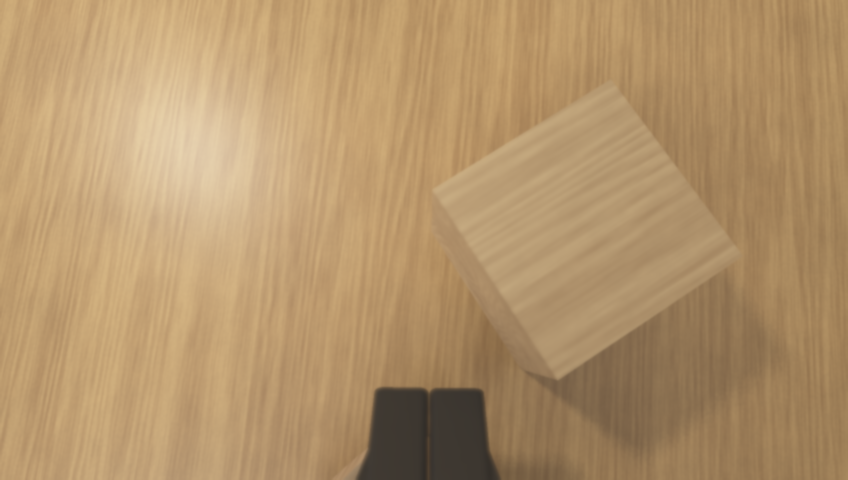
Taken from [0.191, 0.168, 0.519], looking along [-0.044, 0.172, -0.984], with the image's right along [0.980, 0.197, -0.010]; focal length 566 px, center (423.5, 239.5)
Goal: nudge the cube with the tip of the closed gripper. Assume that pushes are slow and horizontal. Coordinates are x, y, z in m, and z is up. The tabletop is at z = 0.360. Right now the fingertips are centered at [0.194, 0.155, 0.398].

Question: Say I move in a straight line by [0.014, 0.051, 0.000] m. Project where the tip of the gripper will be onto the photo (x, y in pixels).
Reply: [537, 185]

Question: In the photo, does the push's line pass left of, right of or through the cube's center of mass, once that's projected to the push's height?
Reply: Left of it

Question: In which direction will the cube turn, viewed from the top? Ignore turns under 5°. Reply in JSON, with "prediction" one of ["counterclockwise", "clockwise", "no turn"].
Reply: {"prediction": "clockwise"}

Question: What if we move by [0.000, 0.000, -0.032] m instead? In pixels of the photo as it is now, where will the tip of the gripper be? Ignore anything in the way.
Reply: [429, 394]

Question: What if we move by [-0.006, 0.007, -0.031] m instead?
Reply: [413, 364]

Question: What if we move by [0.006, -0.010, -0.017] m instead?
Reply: [446, 450]

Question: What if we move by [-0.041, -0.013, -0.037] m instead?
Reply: [269, 411]
